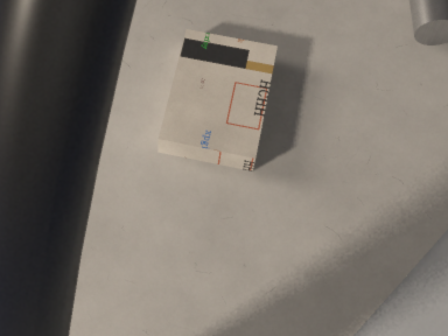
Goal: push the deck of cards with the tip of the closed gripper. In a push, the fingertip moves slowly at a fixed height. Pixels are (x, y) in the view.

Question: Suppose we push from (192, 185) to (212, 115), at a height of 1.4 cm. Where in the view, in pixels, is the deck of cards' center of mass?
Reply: (218, 98)

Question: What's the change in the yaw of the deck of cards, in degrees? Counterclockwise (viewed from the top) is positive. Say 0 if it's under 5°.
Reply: 0
